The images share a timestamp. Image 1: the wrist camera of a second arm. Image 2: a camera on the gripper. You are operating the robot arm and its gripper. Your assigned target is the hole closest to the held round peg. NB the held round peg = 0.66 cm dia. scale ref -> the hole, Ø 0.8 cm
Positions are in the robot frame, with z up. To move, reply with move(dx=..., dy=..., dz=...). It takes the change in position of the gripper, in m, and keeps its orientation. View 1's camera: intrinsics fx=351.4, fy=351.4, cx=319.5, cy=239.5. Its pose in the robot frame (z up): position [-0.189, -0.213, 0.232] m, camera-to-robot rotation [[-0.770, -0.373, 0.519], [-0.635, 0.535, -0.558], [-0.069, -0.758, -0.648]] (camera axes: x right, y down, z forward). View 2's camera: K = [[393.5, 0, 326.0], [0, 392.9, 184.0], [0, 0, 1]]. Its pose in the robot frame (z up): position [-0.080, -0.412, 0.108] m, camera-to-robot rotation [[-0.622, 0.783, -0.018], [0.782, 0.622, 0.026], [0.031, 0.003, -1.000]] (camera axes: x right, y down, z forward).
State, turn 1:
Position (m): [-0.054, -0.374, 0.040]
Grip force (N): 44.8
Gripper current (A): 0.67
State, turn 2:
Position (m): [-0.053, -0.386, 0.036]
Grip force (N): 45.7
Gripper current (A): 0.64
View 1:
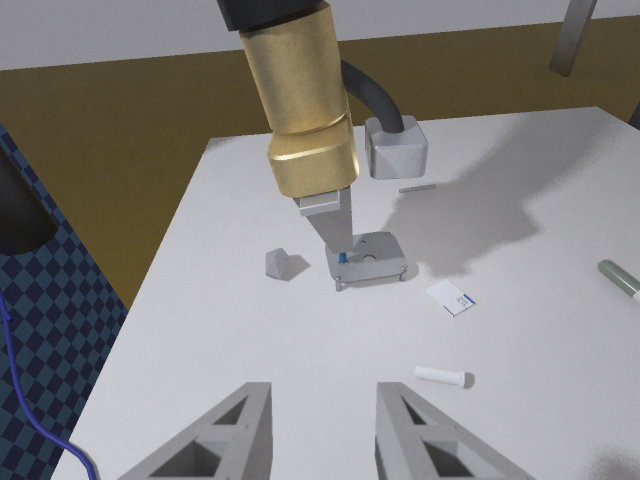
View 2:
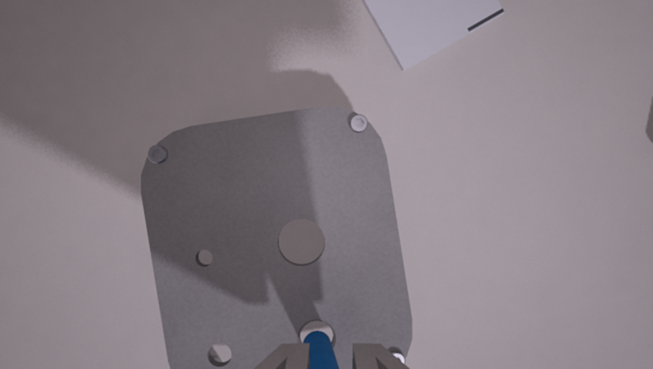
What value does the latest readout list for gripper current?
0.64 A
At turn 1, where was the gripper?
[-0.054, -0.374, 0.040]
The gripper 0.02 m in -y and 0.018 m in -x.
move(dx=-0.018, dy=-0.020, dz=0.000)
